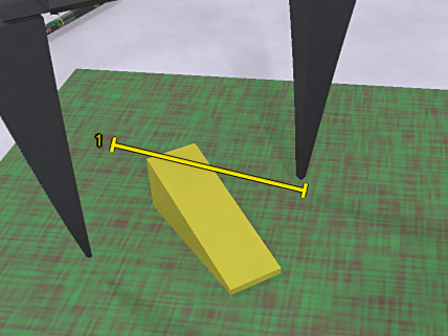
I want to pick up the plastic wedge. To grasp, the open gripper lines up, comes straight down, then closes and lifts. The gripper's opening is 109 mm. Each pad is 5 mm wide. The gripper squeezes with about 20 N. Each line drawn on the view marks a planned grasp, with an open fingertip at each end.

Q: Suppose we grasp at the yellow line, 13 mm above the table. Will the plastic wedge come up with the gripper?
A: No.
